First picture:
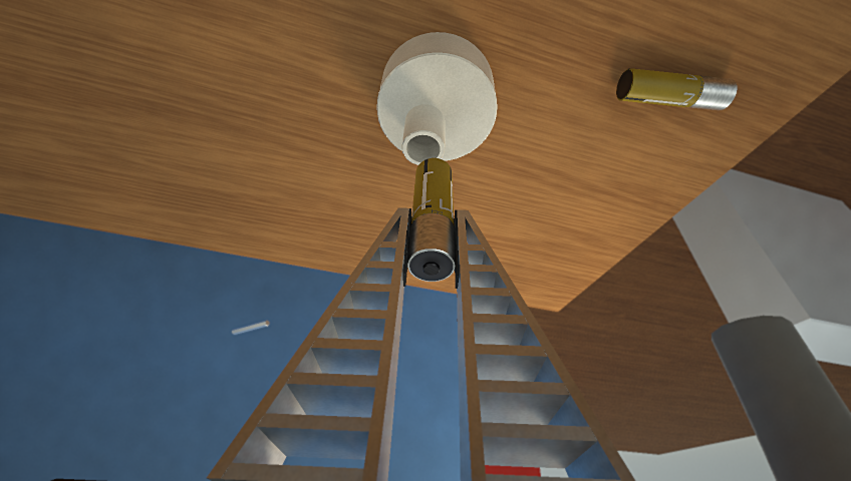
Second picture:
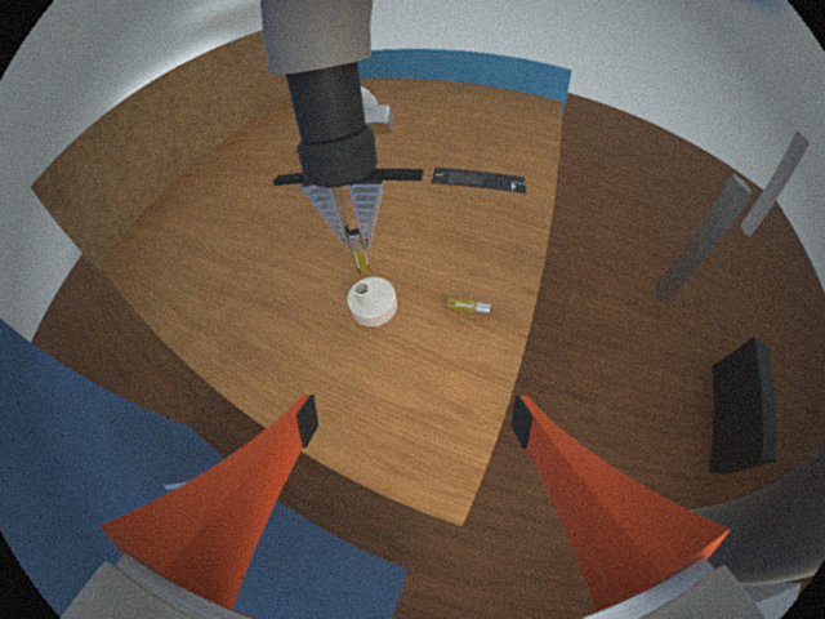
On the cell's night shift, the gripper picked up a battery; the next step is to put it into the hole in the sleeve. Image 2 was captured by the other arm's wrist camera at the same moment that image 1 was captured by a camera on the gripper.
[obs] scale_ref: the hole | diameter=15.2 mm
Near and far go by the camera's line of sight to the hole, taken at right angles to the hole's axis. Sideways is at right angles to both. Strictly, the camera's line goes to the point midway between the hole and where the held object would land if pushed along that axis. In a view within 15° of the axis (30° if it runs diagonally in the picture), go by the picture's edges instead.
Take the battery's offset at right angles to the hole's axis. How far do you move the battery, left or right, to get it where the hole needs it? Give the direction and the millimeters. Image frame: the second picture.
8 mm left
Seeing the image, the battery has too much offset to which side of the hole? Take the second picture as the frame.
The right
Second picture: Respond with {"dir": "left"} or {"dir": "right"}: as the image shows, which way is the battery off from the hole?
{"dir": "right"}
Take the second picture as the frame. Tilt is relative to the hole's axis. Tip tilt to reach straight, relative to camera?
7° away from the camera.
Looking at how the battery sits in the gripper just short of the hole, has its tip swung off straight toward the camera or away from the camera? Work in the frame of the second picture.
Its tip has swung 7° toward the camera.
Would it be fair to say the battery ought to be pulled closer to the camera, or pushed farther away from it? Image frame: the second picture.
pulled
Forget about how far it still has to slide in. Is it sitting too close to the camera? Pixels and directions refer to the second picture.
No
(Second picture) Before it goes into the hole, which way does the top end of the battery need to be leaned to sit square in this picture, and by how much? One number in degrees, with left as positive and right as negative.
4°
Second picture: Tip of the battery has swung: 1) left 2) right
1
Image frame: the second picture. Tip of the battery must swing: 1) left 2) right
2
